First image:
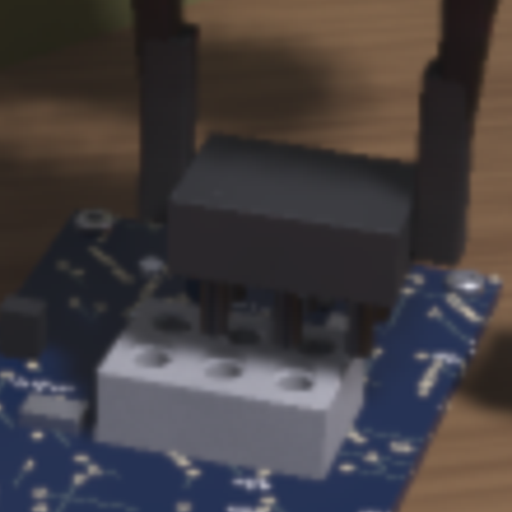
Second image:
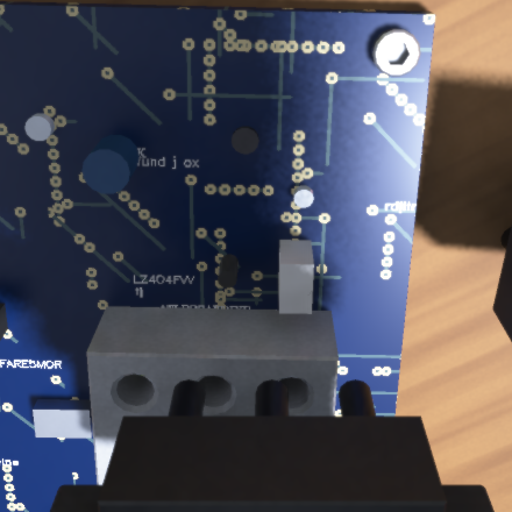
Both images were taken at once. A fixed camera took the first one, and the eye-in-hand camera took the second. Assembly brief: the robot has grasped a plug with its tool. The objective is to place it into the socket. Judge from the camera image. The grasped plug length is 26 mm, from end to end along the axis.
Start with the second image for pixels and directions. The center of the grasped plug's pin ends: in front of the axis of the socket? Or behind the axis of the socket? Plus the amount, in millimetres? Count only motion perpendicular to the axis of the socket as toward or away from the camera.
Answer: In front, 4 mm

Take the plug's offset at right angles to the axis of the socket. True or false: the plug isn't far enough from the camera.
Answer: True
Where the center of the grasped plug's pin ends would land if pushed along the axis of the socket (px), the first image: (294, 348)
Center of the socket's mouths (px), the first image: (233, 351)
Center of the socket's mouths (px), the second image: (213, 426)
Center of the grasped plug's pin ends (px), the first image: (295, 323)
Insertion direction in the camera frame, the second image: [0.00, -0.33, 0.95]
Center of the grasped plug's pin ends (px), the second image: (272, 427)
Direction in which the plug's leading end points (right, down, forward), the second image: [0.00, -0.33, 0.95]
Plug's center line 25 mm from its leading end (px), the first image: (301, 186)
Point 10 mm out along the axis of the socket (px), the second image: (207, 475)
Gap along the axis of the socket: 5 mm
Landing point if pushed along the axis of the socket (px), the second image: (272, 406)
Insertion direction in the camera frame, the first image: [-0.05, 0.86, 0.51]

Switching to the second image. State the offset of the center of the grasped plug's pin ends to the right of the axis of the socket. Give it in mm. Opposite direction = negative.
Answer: 9

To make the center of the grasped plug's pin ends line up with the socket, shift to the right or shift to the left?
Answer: Left
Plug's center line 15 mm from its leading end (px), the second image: (272, 509)

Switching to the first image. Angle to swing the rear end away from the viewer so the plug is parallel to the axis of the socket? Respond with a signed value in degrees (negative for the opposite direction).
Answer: 0
